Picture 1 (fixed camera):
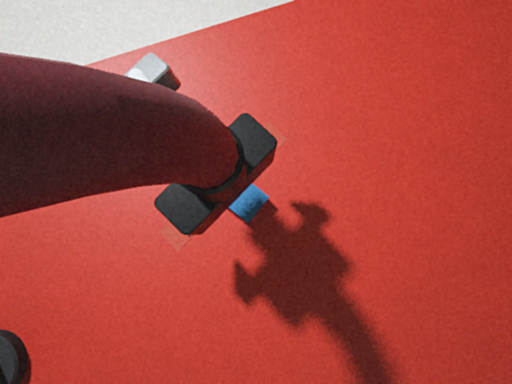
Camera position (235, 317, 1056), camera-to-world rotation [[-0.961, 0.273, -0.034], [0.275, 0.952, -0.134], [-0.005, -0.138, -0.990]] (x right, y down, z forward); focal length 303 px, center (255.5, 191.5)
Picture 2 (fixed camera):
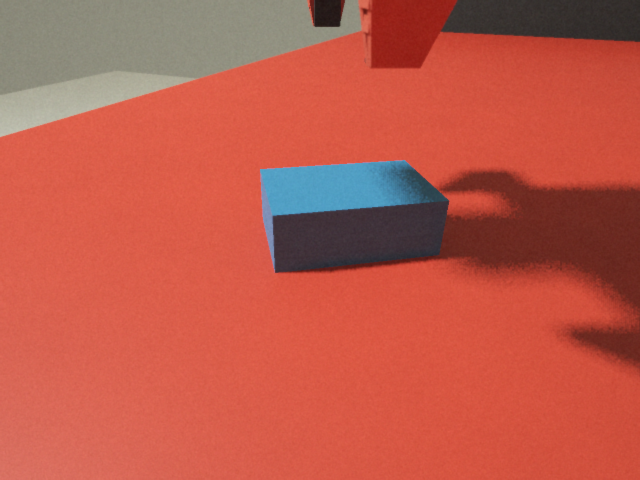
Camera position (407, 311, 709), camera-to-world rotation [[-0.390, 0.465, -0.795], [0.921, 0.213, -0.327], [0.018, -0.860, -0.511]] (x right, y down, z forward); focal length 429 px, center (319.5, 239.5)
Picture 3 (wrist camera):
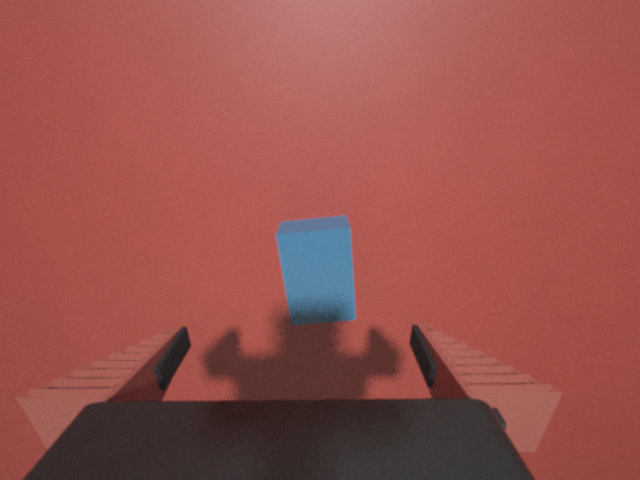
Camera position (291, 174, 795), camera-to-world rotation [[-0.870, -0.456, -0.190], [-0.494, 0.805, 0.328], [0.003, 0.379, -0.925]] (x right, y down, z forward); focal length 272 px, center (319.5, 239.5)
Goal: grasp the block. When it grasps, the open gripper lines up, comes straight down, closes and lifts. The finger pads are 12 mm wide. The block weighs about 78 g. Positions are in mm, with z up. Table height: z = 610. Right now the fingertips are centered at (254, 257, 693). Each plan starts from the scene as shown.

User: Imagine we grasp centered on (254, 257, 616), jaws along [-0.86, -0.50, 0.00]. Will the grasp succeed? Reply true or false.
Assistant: true

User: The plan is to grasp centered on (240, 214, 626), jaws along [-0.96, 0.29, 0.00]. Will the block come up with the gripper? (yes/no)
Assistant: no

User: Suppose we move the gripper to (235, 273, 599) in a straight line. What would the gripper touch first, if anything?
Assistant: The table

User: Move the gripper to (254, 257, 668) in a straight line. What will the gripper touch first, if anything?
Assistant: Nothing

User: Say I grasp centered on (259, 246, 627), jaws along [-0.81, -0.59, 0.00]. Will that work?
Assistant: Yes

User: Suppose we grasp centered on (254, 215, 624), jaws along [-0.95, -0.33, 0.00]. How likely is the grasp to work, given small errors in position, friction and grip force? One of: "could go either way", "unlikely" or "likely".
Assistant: unlikely

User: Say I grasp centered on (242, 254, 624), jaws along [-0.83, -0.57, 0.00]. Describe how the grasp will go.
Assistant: It's held firmly, and lifts cleanly.

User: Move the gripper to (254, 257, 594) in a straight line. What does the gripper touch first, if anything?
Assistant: The table

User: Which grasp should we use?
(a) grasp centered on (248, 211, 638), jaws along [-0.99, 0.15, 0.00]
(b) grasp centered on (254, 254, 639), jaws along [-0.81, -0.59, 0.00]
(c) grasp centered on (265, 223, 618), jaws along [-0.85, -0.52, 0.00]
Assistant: (c)

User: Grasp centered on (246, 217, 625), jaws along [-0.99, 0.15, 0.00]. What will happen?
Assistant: It slips out as the fingers close.

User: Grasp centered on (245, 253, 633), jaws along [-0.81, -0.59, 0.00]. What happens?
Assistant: It's held firmly, and lifts cleanly.

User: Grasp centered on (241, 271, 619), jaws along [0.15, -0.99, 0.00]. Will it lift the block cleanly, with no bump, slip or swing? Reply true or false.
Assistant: false

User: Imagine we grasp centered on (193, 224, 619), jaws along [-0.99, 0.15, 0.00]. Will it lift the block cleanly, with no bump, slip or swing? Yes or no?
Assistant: No

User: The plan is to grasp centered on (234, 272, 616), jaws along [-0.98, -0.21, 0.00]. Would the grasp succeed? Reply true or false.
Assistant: true
